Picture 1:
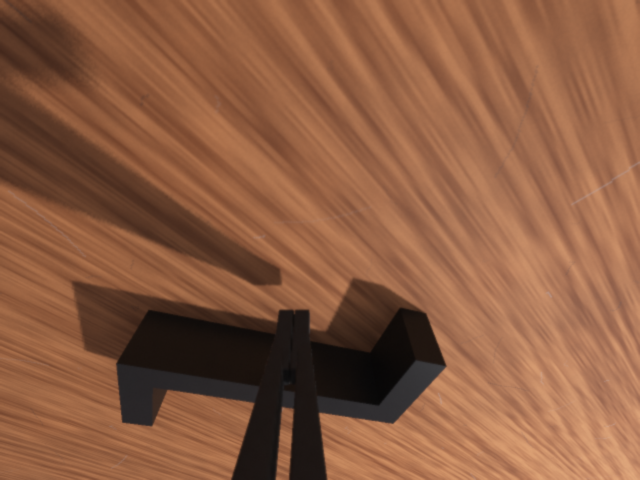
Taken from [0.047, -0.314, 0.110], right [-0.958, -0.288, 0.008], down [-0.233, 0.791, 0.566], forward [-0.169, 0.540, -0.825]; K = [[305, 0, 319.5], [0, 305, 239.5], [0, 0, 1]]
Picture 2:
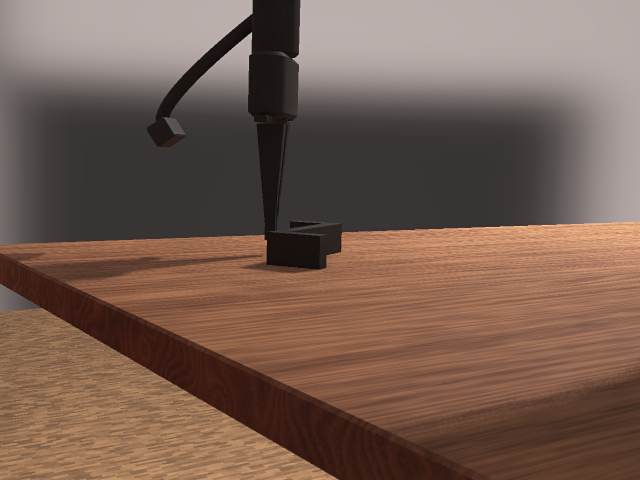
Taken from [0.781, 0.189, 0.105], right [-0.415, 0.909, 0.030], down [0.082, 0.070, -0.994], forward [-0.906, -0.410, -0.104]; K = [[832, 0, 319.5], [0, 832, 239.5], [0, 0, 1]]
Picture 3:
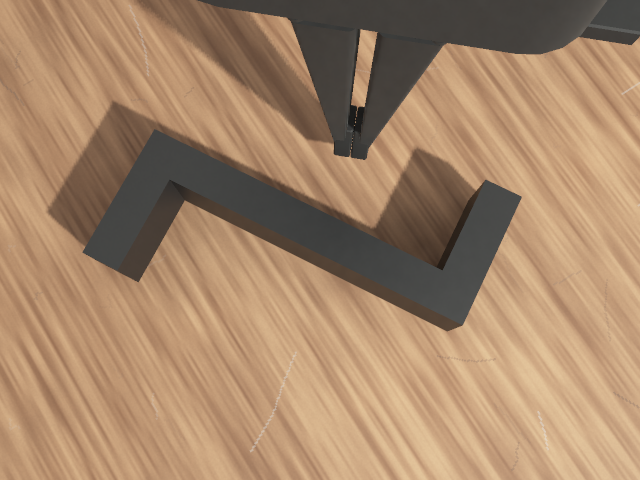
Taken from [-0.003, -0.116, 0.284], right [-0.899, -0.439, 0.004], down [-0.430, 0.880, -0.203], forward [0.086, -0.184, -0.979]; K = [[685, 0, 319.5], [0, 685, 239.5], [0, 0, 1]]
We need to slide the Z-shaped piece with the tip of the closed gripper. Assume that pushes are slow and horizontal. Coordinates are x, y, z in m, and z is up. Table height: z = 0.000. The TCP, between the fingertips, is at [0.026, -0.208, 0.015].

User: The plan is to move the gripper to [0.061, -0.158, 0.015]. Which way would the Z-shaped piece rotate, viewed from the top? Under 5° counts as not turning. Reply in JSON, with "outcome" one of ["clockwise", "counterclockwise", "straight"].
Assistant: {"outcome": "counterclockwise"}

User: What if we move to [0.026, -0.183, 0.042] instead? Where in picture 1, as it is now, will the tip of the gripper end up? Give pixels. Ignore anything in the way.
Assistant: [276, 403]
